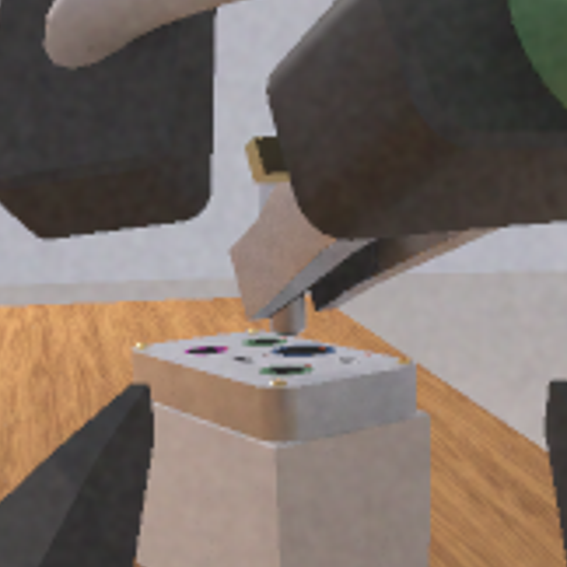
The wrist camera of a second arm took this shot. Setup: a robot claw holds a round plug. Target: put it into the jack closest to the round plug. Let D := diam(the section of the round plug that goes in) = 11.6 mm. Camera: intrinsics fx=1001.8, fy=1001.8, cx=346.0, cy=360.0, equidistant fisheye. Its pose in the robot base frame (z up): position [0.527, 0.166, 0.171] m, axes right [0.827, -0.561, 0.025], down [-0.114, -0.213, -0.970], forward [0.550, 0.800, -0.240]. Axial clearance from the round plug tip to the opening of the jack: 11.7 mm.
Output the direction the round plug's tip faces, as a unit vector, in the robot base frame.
[0.03, -0.02, -1.00]
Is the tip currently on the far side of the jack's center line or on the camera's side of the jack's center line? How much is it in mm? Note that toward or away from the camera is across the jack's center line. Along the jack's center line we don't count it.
Hard to tell from this view: somewhere between 15.0 mm to the camera's side and 9.0 mm to the far side. I'd look again from closer, or from another side.
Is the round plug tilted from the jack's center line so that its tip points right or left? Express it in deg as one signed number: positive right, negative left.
0
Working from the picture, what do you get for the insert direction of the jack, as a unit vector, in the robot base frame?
[0.01, -0.07, -1.00]
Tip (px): [287, 333]
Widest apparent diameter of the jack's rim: 37 px
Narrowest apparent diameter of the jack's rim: 7 px
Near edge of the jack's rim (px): [285, 373]
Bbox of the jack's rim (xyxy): [267, 366, 304, 373]
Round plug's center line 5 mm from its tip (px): [287, 317]
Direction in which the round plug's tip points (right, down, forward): [0.01, 0.97, 0.24]
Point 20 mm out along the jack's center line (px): [283, 307]
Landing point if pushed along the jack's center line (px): [288, 369]
